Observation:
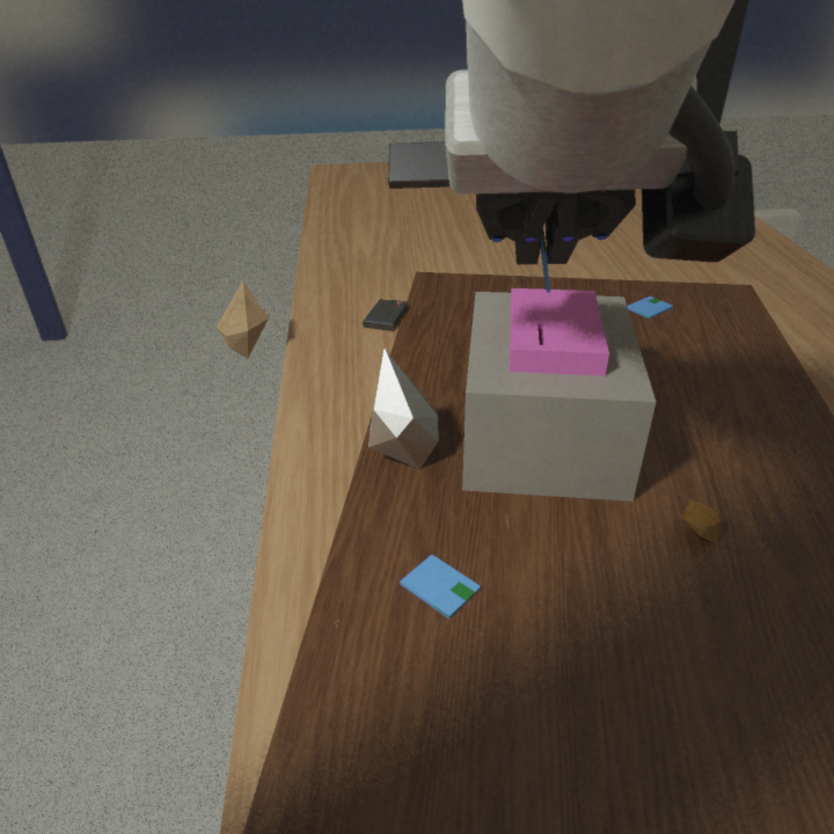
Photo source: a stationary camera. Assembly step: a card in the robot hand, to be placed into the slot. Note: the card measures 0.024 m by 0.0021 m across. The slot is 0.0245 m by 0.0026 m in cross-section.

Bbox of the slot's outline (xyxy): [537, 323, 544, 345]

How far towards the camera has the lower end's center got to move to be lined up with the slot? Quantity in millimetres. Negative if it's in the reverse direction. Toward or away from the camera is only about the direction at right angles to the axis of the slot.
-2.0

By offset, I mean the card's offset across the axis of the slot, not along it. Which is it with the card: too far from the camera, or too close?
Too close to the camera, 2.0 mm.
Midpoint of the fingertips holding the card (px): x=541, y=242
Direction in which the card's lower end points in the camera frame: [0.21, 0.80, 0.56]
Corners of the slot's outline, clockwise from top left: x=537, y=323, x=542, y=323, x=544, y=345, x=539, y=344
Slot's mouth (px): x=540, y=334

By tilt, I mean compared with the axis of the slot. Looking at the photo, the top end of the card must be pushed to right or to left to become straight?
right

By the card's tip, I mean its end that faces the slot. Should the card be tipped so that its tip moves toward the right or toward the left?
Its tip should move toward the left.
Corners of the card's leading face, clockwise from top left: x=543, y=274, x=547, y=273, x=550, y=292, x=546, y=293
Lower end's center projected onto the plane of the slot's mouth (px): x=541, y=335
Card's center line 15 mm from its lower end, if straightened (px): x=549, y=255

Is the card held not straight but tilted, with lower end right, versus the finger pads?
Yes
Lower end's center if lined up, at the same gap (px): x=546, y=281
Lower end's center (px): x=546, y=282
